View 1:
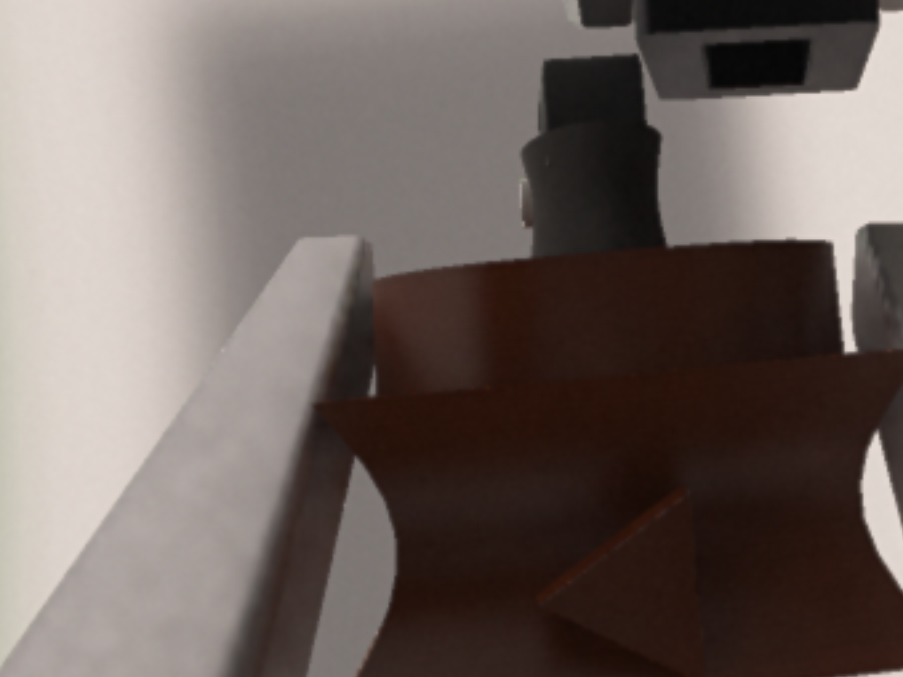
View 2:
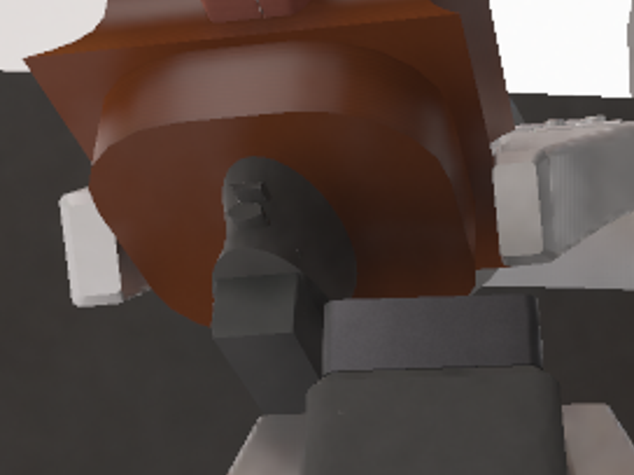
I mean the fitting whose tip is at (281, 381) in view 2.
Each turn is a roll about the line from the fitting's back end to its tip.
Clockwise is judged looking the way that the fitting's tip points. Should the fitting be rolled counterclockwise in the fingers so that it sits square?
Yes
